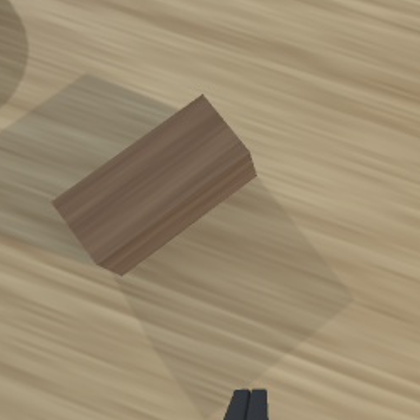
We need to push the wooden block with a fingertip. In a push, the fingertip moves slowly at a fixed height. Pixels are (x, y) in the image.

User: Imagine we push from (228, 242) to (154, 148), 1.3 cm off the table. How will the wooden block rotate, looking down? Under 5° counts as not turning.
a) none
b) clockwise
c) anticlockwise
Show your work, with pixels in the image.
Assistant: In the image, it goes mostly up.
The center of mass is at (161, 187).
The push's line passes right of the center of mass.
Pushing up, right of the center of mass, turns it counterclockwise.
Answer: c
